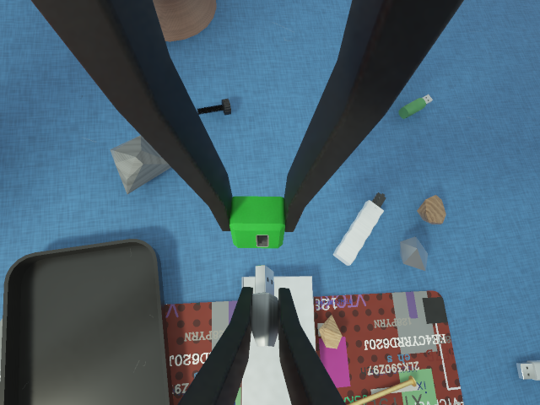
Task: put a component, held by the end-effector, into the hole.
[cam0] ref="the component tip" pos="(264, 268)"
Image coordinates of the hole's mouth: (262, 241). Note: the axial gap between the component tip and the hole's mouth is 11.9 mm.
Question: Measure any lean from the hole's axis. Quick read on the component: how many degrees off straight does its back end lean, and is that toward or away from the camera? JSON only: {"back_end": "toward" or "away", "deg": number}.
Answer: {"back_end": "away", "deg": 4}
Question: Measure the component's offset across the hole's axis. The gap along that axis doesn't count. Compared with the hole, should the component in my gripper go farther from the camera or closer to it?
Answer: It should go closer to the camera.
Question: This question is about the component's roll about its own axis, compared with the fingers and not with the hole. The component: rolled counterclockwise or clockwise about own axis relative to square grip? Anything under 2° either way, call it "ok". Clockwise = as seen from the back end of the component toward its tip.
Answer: Counterclockwise
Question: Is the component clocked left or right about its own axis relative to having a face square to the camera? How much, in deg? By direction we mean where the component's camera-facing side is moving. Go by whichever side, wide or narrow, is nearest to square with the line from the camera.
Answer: 20° left
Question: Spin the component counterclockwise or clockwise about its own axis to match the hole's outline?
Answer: Clockwise
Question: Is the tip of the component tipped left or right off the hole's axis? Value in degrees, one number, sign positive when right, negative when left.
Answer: -1
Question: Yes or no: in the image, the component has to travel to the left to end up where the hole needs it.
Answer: Yes
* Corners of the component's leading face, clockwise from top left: (255, 265), (264, 264), (273, 271), (264, 272)
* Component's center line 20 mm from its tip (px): (265, 315)
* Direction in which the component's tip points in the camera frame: [-0.02, -0.89, 0.46]
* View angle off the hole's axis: 66°
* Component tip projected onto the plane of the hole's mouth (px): (265, 244)
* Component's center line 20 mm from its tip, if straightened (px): (264, 314)
